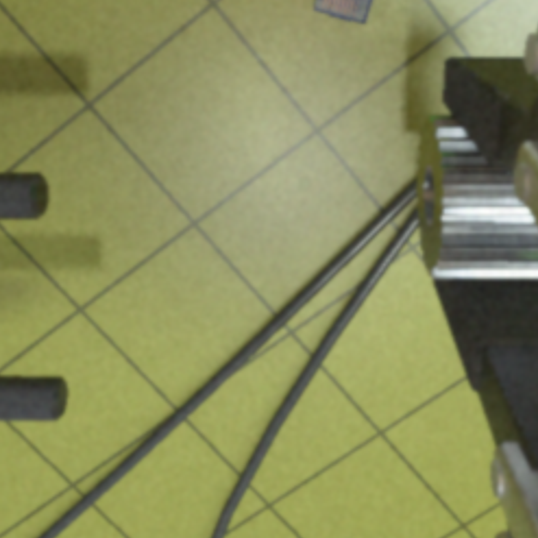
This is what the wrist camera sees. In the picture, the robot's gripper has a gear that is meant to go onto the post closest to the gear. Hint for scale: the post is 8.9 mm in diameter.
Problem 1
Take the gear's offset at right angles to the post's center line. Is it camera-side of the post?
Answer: Yes.
